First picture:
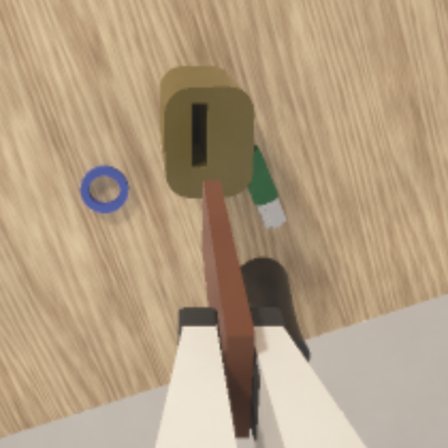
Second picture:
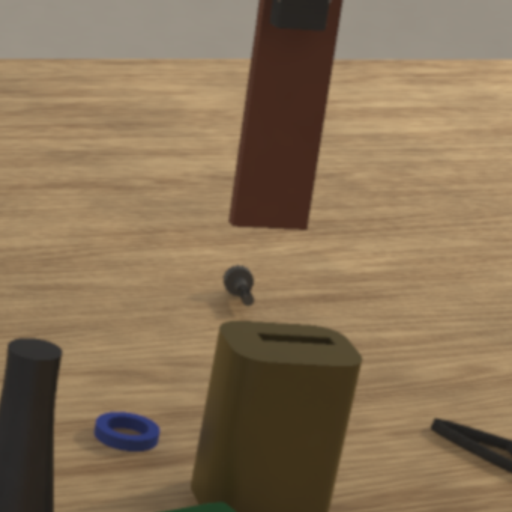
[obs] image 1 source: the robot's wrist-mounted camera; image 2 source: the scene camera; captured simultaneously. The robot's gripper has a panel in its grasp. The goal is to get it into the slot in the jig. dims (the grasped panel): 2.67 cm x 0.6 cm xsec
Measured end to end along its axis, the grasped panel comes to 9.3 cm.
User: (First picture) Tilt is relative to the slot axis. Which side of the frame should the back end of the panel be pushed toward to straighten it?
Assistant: Right
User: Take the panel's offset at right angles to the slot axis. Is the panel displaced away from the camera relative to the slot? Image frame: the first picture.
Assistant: Yes
